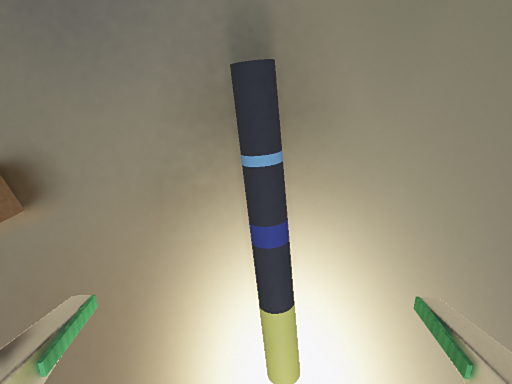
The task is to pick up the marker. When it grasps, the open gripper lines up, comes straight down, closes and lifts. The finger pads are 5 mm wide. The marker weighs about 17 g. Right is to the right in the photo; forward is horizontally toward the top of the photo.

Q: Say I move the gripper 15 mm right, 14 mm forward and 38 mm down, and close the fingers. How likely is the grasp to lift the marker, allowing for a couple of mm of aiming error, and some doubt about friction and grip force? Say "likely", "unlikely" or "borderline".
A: likely

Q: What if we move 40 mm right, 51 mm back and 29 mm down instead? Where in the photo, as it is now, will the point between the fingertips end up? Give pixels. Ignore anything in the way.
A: [345, 358]
